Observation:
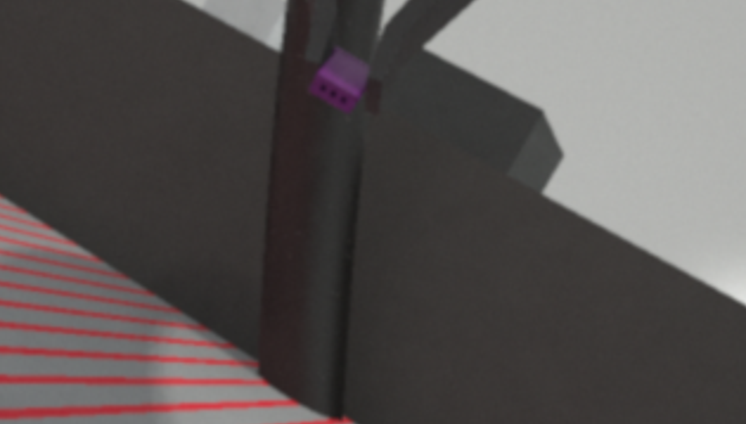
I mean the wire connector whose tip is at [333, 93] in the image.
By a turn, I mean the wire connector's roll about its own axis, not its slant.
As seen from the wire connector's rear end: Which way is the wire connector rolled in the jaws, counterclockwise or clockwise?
Counterclockwise
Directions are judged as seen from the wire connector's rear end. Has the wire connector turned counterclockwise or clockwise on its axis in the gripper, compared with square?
Counterclockwise
